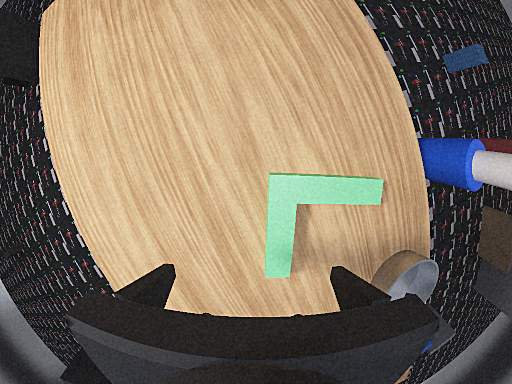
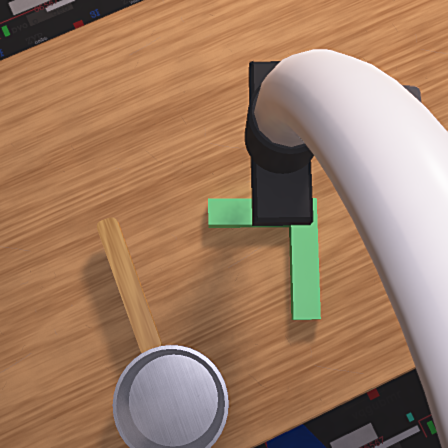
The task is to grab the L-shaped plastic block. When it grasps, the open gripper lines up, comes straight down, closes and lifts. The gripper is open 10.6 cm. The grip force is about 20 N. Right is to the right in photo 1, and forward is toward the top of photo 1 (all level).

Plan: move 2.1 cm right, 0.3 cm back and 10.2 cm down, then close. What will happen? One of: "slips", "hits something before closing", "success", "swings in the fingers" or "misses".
success

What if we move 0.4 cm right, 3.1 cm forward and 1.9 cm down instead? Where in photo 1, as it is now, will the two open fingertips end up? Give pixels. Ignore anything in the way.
(183, 219) and (333, 221)

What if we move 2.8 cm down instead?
(186, 251) and (319, 253)
